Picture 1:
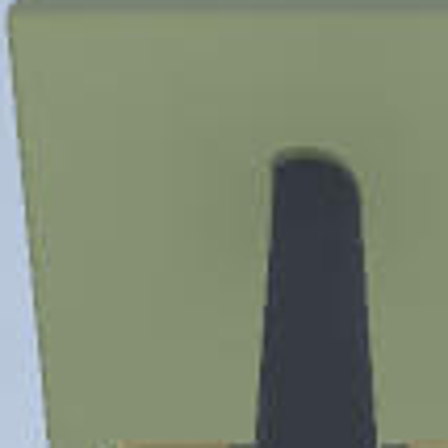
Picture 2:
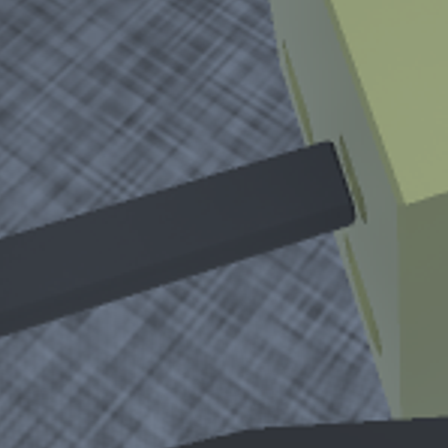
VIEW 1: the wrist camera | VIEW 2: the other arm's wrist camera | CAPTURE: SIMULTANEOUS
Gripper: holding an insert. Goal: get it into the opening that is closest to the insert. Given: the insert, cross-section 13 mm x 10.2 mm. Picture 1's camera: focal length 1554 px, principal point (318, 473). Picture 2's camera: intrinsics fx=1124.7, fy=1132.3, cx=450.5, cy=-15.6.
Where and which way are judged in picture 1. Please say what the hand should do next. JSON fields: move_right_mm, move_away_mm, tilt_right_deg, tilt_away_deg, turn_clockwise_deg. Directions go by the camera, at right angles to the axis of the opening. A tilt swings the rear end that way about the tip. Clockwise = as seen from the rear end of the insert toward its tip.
{"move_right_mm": -0.2, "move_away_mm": 0.0, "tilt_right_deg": 0, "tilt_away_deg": 0, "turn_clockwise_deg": 0}
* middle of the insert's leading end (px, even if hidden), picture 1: (306, 207)
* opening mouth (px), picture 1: (305, 203)
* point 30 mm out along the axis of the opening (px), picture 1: (302, 302)
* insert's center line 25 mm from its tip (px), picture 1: (305, 288)
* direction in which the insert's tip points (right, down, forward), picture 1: [0.00, -0.49, 0.87]
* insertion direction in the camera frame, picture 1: [0.00, -0.49, 0.87]
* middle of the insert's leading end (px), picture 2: (344, 181)
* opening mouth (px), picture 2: (352, 177)
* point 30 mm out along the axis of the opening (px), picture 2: (150, 240)
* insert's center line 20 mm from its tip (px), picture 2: (211, 222)
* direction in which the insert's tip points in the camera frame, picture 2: [0.94, -0.26, 0.23]
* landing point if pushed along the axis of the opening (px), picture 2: (352, 178)
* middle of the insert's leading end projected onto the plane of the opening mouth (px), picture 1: (306, 203)
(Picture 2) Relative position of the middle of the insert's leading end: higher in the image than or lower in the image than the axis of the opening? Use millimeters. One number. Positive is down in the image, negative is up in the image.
0
